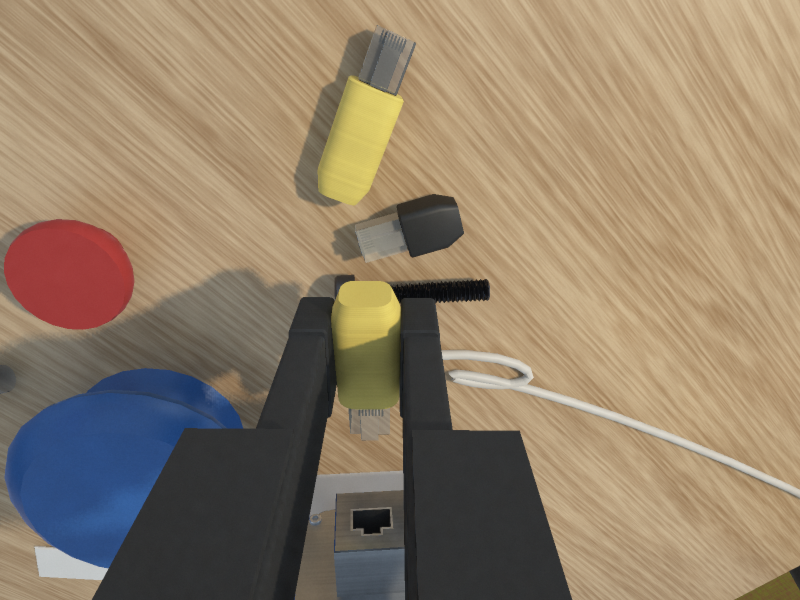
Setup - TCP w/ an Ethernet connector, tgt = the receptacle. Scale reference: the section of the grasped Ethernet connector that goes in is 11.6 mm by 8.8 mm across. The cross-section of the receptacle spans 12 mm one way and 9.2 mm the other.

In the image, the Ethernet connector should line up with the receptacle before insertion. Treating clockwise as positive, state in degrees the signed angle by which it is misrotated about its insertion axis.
+4°
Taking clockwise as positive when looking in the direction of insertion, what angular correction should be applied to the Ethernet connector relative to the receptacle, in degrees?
-4°
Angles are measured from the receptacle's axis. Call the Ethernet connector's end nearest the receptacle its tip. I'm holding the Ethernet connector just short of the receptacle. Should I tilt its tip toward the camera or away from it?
Toward the camera.
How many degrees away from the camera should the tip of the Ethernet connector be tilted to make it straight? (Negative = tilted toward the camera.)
-10°
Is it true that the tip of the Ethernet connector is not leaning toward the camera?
Yes
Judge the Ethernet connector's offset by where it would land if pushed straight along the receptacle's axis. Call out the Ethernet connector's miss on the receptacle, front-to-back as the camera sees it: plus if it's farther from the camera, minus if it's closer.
+5.0 mm
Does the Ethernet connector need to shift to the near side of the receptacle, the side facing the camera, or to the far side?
near
